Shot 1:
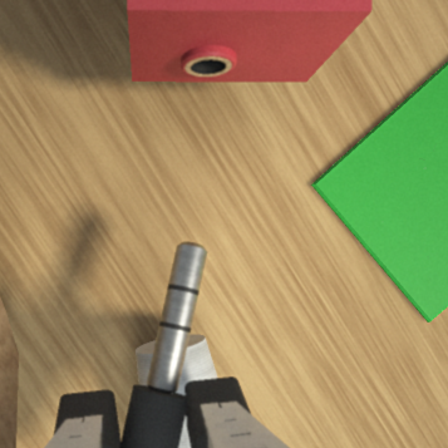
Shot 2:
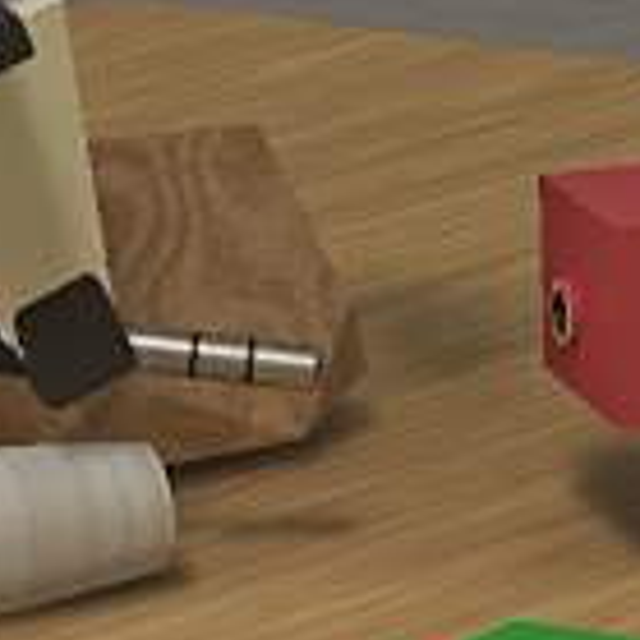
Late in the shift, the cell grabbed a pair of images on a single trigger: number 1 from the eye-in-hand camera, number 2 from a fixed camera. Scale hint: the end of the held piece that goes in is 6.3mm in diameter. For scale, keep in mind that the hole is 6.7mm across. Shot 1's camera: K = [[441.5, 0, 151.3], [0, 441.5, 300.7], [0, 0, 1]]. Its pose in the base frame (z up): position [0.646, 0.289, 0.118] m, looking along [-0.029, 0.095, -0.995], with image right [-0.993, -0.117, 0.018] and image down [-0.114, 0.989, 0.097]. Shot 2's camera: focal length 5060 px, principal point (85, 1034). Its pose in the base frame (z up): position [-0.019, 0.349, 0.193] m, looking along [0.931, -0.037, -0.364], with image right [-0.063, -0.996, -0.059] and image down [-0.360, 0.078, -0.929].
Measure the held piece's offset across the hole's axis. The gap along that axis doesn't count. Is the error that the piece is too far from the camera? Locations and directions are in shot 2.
Yes
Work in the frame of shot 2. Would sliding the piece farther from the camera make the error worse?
Yes
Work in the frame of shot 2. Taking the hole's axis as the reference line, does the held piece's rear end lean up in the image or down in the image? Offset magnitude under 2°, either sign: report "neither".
up
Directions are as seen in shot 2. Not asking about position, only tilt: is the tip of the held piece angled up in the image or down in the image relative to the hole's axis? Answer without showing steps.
down
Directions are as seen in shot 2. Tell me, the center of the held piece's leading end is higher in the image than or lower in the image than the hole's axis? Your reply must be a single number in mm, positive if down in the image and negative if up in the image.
4
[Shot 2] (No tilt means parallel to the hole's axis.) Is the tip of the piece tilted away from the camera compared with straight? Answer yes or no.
no
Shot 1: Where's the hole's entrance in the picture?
(208, 67)
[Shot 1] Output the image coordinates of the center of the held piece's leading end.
(193, 244)
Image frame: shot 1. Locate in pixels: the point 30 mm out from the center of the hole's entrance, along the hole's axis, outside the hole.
(207, 231)
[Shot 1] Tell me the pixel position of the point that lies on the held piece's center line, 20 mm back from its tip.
(171, 341)
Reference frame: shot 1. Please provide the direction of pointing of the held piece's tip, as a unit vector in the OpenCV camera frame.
[0.22, -0.97, 0.08]
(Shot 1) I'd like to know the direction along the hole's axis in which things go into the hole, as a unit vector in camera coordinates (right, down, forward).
[0.00, -1.00, -0.10]
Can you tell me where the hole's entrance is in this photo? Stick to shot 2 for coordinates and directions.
(560, 313)
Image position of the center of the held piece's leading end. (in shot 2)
(320, 369)
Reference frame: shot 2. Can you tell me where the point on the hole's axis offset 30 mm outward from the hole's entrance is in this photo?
(340, 336)
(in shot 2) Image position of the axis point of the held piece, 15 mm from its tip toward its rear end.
(208, 356)
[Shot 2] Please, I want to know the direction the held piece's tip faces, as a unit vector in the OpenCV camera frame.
[0.99, 0.12, 0.00]
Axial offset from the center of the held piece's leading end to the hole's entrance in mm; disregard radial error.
32 mm
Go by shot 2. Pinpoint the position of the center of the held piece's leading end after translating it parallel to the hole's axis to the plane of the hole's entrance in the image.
(556, 345)
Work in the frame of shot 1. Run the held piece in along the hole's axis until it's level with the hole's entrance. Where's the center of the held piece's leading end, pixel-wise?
(193, 77)
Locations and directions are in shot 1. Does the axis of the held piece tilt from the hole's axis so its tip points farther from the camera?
yes
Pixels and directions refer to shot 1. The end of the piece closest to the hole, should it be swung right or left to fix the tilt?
It should be swung left.
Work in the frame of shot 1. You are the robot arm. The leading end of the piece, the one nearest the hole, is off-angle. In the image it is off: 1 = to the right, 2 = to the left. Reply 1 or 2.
1
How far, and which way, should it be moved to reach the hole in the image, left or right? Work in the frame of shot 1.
3 mm right
